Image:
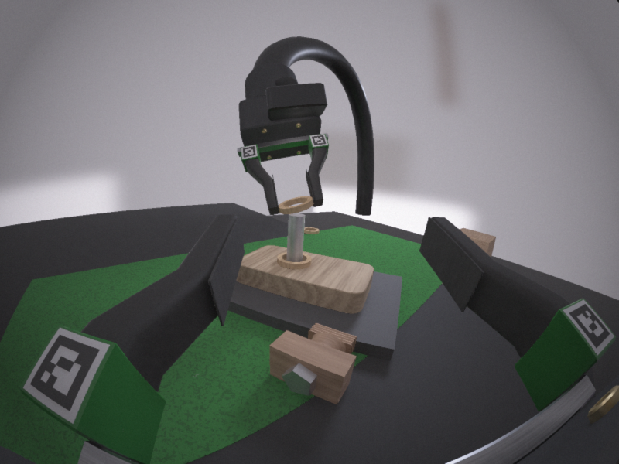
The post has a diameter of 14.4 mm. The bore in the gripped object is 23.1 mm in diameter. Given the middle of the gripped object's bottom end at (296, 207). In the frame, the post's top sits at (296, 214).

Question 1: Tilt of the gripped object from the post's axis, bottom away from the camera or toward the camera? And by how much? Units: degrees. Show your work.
If it were straight, the gripped object would be seen about 81° from end-on
It's seen about 73° from end-on
Its top leans 81 - 73 = 8° toward the camera, so its bottom points away from the camera
Answer: 8° away

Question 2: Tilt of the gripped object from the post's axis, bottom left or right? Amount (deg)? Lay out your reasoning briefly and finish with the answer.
Bottom at (296, 207)
10 mm back along its center line: (293, 197)
If it were straight, that would be at (297, 196)
The difference has a component of 3.3 px left
At about 1.13 px/mm, that's 3.3 / 1.13 = 2.9 mm
Its top leans asin(2.9 / 10) = 17° that way, so its bottom points right
Answer: 17° right
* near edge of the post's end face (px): (296, 216)
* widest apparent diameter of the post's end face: 16 px
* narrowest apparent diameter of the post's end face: 3 px
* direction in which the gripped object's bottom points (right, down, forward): [0.23, 0.89, 0.39]
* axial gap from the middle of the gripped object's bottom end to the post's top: 5.2 mm
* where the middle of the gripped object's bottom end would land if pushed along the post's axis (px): (296, 213)
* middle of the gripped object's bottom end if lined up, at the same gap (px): (297, 208)
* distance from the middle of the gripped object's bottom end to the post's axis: 7.6 mm
